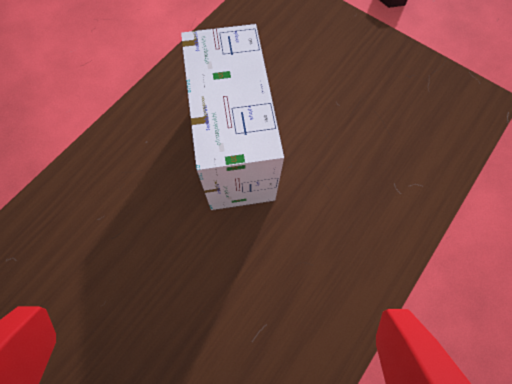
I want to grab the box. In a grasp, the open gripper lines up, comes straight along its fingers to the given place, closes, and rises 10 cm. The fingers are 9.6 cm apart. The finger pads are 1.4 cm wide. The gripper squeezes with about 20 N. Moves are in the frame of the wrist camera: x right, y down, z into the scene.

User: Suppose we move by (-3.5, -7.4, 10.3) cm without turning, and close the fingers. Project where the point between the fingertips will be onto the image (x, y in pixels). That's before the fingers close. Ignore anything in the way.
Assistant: (177, 131)

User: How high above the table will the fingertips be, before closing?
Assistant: 4.0 cm

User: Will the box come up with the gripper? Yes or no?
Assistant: No
